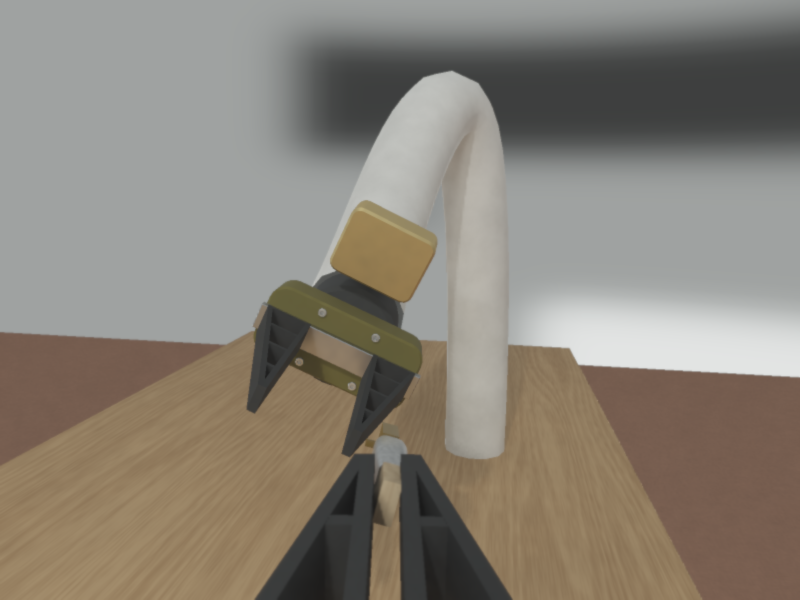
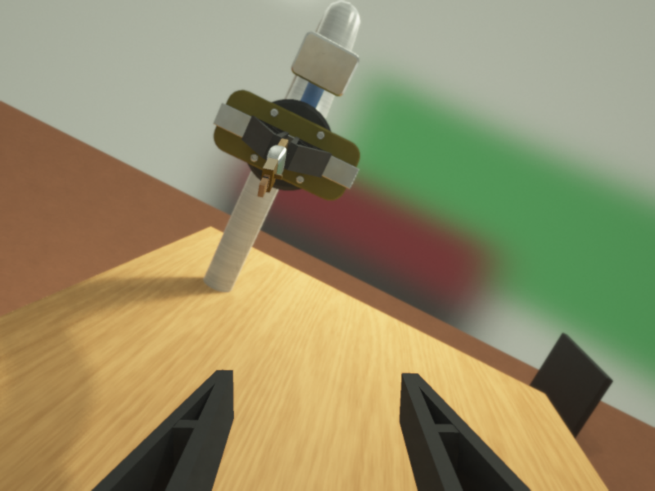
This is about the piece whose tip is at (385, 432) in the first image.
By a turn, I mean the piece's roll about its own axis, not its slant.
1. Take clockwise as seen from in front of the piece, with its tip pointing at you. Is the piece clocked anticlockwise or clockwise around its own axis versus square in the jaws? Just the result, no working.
anticlockwise
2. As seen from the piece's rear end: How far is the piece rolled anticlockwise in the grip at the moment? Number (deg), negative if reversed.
-14
